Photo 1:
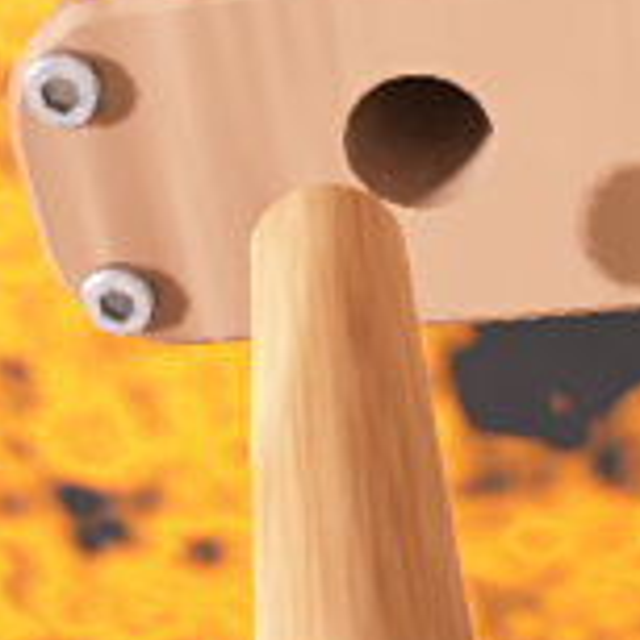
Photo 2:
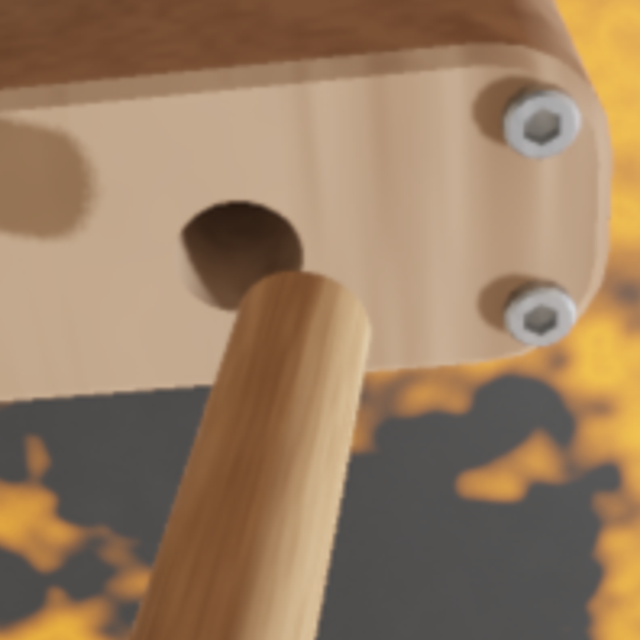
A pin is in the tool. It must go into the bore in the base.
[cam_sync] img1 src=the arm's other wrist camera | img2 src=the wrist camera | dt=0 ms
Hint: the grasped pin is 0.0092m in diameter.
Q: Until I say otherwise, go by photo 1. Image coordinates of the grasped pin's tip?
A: [328, 252]
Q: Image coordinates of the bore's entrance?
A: [418, 142]
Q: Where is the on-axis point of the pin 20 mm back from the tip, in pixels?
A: [345, 452]
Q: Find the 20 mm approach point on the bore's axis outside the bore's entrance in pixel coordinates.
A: [392, 305]
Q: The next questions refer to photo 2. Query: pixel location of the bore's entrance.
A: [239, 257]
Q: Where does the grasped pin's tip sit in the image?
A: [302, 328]
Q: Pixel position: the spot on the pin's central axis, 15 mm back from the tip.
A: [267, 466]
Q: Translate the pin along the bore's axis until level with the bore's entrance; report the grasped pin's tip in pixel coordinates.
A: [299, 241]
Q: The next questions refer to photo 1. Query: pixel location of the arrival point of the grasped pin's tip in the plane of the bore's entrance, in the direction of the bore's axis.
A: [350, 162]
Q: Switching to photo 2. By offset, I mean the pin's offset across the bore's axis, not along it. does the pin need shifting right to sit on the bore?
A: no
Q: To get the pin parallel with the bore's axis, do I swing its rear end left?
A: no
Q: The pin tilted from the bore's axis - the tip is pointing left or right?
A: right
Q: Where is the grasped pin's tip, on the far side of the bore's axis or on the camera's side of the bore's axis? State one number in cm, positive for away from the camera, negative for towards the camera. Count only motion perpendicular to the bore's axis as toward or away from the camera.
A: -0.14
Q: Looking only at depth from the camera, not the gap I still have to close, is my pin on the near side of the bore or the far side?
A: It's on the near side.
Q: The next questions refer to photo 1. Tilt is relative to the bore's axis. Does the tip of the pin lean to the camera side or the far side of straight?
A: It leans to the far side, by 2.3°.
